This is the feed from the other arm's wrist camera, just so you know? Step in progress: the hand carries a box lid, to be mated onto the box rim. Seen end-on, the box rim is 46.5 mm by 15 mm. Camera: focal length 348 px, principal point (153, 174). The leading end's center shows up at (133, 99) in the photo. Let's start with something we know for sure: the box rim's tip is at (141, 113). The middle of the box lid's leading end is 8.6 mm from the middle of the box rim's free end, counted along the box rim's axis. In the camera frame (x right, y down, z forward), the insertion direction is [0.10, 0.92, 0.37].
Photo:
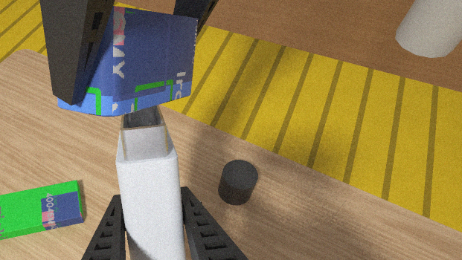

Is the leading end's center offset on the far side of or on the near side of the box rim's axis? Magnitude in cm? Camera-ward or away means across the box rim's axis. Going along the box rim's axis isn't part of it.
1.9 cm to the near side

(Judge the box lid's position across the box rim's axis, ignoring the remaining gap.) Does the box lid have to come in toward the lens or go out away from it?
out

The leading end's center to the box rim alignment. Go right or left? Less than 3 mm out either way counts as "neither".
neither

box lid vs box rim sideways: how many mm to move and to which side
2 mm, right

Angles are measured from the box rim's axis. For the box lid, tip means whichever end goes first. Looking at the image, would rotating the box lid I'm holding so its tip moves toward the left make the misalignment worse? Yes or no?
Yes

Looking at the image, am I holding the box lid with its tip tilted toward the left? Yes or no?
Yes

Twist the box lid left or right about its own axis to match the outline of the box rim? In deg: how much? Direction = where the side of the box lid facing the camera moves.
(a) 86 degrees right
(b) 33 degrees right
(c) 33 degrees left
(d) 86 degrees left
b

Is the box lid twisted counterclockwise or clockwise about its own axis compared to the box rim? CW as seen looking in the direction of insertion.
clockwise
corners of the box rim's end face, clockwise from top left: (123, 104), (156, 100), (166, 125), (119, 131)
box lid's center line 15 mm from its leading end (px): (134, 50)
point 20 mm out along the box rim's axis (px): (134, 58)
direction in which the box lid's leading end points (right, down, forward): [-0.06, 0.92, 0.38]
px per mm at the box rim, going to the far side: 0.5
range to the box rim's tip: 13.5 cm
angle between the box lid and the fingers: 21 degrees
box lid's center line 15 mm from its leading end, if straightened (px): (127, 50)
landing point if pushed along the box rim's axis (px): (136, 125)
